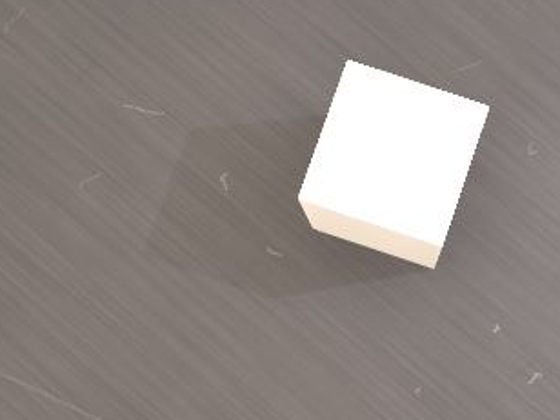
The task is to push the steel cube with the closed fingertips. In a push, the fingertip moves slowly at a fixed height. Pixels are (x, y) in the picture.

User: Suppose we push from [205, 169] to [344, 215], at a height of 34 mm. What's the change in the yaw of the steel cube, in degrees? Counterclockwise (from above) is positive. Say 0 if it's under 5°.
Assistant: 30
